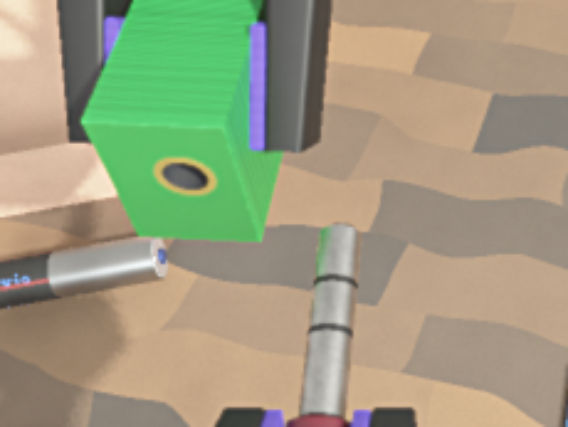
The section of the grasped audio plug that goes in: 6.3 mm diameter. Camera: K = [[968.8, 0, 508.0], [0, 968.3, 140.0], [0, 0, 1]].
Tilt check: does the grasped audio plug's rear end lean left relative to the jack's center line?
no

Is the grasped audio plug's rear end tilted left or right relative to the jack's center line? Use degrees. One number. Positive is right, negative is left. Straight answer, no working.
4.7

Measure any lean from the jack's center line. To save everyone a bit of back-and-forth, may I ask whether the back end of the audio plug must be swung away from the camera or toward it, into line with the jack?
Toward
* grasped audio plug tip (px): (341, 229)
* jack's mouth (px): (185, 176)
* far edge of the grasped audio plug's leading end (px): (338, 235)
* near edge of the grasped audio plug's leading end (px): (344, 222)
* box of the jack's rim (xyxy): [162, 162, 208, 190]
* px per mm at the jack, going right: 6.9
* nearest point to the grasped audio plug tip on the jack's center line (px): (176, 202)
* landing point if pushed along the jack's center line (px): (346, 203)
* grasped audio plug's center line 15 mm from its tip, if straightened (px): (324, 316)
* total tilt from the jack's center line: 7.1 deg
